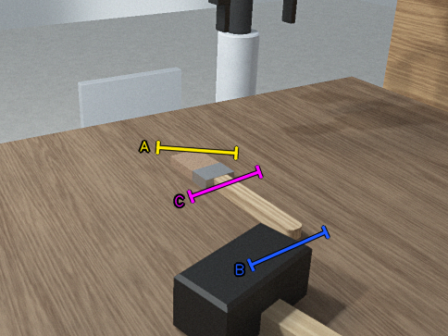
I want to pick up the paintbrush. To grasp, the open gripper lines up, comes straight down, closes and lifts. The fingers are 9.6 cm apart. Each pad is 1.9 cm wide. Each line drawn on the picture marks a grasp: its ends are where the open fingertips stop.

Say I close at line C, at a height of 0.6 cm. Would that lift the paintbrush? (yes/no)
yes
